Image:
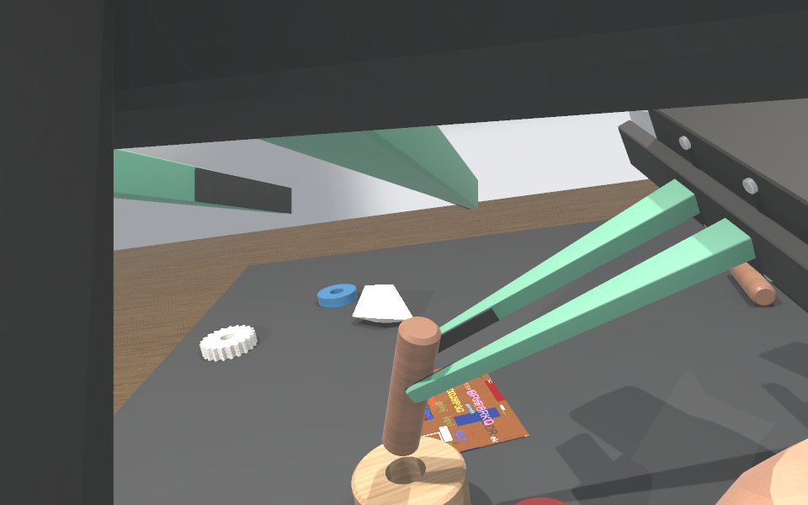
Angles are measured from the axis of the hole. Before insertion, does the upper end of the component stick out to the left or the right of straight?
right

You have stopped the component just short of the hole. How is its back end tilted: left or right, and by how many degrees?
Right, 13°

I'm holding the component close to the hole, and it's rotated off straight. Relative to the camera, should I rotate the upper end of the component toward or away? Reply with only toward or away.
away
